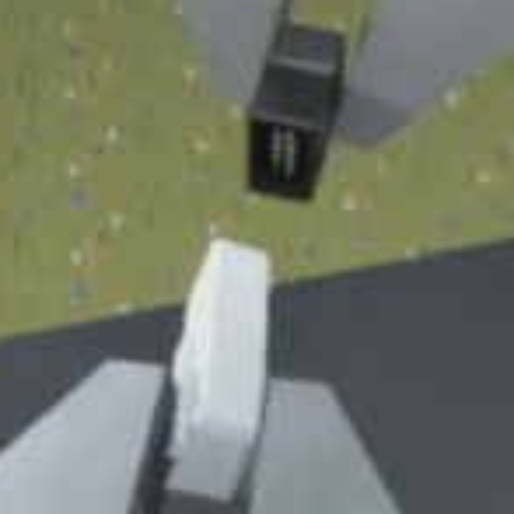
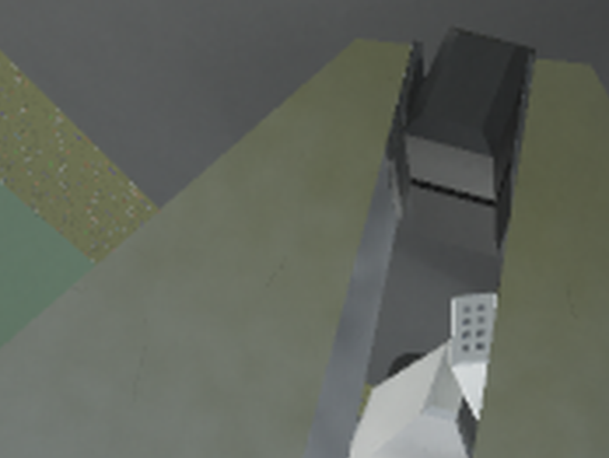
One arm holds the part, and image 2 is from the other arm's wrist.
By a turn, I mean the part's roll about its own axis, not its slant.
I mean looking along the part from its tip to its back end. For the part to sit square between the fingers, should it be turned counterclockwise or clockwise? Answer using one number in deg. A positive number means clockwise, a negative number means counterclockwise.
19
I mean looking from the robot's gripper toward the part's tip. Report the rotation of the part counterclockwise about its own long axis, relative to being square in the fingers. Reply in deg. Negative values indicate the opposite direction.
-19
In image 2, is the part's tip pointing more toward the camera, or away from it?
Toward
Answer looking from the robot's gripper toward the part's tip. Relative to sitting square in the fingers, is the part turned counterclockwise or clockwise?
Clockwise
